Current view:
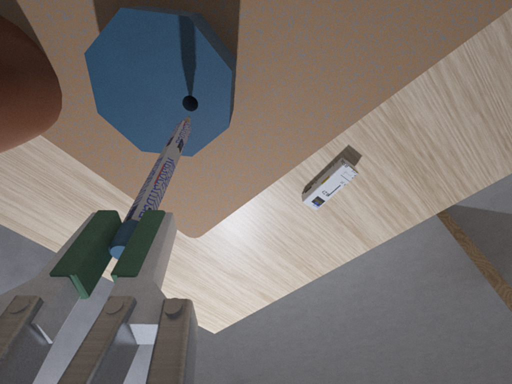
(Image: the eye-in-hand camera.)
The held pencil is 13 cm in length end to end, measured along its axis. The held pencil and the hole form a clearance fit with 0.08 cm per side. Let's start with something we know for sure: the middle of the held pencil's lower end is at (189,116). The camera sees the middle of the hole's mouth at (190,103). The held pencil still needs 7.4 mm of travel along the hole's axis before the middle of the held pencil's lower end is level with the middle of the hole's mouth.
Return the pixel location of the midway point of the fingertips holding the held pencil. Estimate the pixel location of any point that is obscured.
(135,222)
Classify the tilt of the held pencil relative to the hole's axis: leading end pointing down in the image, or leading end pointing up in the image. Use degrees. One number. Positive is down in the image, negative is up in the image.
-1.1
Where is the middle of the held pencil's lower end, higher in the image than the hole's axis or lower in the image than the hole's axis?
lower
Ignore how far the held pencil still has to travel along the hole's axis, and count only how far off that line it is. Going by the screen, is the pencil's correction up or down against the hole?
The correction is up on the screen.
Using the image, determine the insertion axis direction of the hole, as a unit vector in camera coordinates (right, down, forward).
[0.01, -0.57, 0.82]
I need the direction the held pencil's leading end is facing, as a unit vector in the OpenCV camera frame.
[-0.02, -0.59, 0.81]
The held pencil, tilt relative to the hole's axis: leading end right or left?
left
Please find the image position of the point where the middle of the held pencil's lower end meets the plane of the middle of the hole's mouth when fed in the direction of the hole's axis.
(191,112)
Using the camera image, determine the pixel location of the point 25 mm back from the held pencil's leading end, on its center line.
(182,130)
